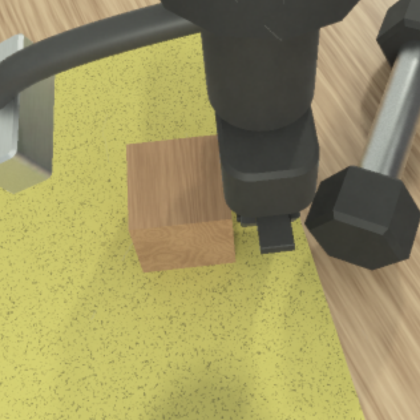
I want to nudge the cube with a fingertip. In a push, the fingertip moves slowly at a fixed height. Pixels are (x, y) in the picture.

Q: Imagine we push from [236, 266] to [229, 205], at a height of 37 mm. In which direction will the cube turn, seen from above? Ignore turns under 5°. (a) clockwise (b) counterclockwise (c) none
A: b
